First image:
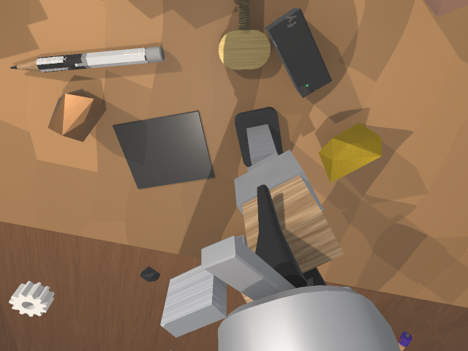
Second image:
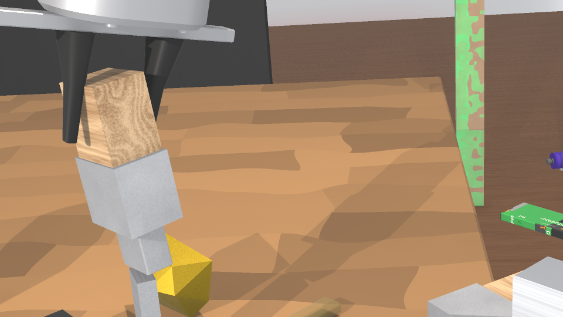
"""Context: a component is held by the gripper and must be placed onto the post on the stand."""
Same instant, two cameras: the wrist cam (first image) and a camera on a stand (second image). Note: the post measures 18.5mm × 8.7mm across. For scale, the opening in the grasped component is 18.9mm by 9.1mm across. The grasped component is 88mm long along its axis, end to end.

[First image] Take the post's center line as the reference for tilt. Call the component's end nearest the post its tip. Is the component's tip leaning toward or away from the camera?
It's leaning away from the camera.
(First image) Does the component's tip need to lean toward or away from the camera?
It needs to lean toward the camera.
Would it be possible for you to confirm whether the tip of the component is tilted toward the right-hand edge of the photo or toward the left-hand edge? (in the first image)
It is tilted toward the left-hand edge.
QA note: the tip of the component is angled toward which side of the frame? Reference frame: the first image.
Left
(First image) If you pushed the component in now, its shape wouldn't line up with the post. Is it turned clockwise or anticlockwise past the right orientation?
It's turned anticlockwise past it.
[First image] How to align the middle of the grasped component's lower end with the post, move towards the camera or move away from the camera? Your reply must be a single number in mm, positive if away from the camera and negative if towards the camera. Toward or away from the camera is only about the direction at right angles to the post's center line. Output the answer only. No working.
-3.4
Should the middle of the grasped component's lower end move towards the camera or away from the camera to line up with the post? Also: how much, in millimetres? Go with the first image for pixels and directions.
towards, 3.4 mm
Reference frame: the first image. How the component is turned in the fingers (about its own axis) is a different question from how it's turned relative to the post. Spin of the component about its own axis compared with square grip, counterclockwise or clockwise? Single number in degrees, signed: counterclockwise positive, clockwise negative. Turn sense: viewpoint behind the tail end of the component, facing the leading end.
-5.0
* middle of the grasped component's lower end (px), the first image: (266, 167)
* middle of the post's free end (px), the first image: (264, 161)
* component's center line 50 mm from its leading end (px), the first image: (279, 204)
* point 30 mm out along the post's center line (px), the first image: (269, 183)
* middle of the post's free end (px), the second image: (142, 273)
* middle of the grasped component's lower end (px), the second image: (148, 264)
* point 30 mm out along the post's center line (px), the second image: (133, 212)
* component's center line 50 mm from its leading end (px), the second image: (122, 161)
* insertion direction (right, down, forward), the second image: [0.07, 0.95, 0.32]
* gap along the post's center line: 4.0 mm
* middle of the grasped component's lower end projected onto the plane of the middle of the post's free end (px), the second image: (149, 271)
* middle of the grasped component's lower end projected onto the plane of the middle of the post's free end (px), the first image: (265, 165)
